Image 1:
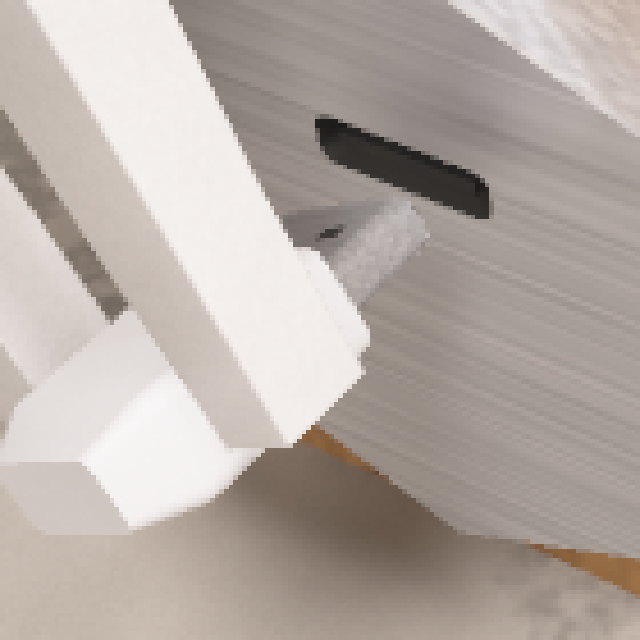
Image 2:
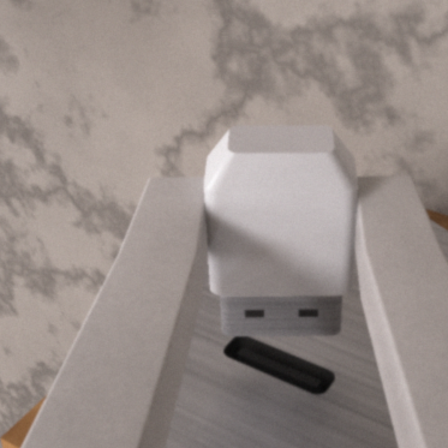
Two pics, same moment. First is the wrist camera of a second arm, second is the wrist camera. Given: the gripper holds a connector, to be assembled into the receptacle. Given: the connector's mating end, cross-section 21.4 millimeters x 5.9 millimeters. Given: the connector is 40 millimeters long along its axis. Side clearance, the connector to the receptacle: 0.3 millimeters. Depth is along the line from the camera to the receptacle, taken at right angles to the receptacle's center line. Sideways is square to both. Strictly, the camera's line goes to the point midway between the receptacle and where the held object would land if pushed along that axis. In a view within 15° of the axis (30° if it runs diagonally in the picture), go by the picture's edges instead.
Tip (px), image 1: x=355, y=226
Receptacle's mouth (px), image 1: x=402, y=167
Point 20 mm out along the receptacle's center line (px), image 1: x=276, y=291
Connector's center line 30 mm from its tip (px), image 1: x=141, y=424
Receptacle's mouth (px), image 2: x=278, y=363
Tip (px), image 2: x=281, y=325
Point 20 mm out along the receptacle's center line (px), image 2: x=275, y=278
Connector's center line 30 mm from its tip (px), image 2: x=281, y=189
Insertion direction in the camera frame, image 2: [0.01, 0.87, 0.50]
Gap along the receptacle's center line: 0.8 cm
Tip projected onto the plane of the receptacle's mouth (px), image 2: x=282, y=358
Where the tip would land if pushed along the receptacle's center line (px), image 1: x=404, y=178
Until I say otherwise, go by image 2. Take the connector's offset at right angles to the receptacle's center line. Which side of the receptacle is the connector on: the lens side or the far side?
the far side
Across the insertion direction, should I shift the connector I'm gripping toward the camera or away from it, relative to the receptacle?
I should shift it toward the camera.
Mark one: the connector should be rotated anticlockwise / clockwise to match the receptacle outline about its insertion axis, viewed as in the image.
clockwise
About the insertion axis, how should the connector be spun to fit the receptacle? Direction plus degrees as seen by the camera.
CW 31°
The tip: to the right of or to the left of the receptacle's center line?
Right
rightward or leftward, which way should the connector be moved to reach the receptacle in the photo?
leftward
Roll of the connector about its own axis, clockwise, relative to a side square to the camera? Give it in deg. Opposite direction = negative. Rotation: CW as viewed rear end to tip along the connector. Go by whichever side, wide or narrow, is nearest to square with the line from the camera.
0
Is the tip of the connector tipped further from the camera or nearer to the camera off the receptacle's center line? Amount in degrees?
Further, 1°
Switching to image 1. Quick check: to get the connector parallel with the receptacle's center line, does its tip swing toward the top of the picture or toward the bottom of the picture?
Up
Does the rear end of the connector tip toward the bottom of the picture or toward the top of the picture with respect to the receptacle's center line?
Up
